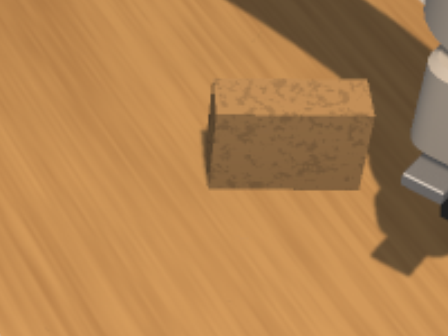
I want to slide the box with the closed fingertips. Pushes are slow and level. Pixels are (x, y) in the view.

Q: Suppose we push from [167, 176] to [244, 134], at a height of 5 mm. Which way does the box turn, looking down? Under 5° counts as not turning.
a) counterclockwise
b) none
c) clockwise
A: c

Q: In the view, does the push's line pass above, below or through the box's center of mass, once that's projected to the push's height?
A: Above it

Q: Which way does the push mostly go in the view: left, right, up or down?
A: right
